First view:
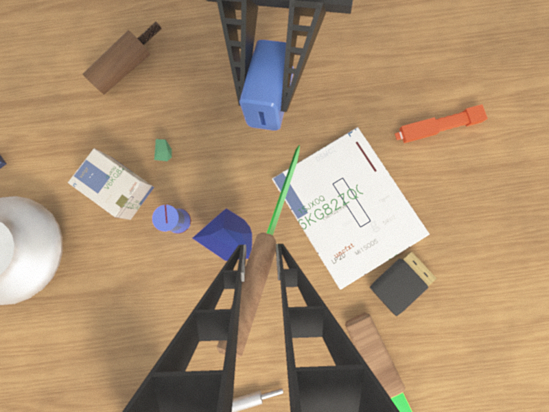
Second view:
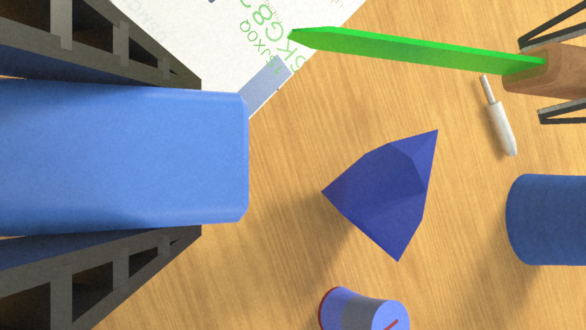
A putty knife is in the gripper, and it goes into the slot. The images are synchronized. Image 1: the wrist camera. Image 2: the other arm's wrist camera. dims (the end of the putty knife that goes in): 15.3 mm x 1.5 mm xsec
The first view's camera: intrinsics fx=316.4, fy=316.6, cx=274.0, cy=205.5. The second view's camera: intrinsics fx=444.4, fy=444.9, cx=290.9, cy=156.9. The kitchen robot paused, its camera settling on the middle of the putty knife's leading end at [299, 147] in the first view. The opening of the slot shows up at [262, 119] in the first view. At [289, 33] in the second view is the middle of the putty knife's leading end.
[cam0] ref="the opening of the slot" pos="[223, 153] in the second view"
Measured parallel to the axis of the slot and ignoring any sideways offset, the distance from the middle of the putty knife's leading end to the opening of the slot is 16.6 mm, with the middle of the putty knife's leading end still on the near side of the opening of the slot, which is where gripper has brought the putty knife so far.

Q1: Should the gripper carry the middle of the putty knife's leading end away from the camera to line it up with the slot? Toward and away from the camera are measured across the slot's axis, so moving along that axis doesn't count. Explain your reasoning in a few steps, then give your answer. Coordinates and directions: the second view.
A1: The second view: tip at [289, 33], slot at [223, 153]
The first view: tip at [299, 147], slot at [262, 119]
Let g be the gap along the axis, d the offset away from the second view's camera, and s the offset downward in the second view
s ≈ -28.8 mm
In the second view it looks 15.7 mm out along the axis: 0.96 g - 0.28 d - 0.04 s = 15.7
In the first view it looks 11.0 mm out along the axis: 0.87 g + 0.46 d + 0.2 s = 11.0
Solving: g = 16.6 mm, d = 5.0 mm
=> No
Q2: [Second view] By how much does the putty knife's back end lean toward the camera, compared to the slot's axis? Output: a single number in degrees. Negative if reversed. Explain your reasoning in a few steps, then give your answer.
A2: Tip at [289, 33]
50 mm back along its center line: [468, 59]
If it were straight, that would be at [445, 53]
The difference has a component of 26.5 px toward the camera
At about 2.67 px/mm, that's 26.5 / 2.67 = 9.9 mm
Its back end leans asin(9.9 / 50) = 11° that way, so its tip points away from the camera
=> +11
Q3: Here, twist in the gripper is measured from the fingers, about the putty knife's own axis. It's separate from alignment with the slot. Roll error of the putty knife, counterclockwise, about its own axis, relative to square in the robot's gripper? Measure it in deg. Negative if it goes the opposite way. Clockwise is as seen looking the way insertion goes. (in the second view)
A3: +3
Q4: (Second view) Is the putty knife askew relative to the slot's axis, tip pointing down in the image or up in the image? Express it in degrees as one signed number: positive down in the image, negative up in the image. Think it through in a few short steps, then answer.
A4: Tip at [289, 33]
50 mm back along its center line: [468, 59]
If it were straight, that would be at [445, 53]
The difference has a component of 8.0 px down in the image
At about 3.66 px/mm, that's 8.0 / 3.66 = 2.2 mm
Its back end leans asin(2.2 / 50) = 3° that way, so its tip points up in the image
=> -3
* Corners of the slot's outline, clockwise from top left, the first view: [257, 111], [262, 112], [265, 126], [261, 125]
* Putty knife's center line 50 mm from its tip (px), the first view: [277, 212]
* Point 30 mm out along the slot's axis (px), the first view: [252, 158]
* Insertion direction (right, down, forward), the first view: [0.21, -0.94, 0.27]
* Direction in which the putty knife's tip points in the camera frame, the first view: [0.30, -0.85, 0.43]
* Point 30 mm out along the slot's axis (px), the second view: [338, 153]
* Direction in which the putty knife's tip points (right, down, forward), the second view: [-0.97, -0.07, -0.24]
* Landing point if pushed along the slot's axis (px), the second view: [222, 25]
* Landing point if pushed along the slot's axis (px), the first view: [303, 125]
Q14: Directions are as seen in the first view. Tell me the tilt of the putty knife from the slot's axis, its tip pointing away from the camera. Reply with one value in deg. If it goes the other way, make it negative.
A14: +10
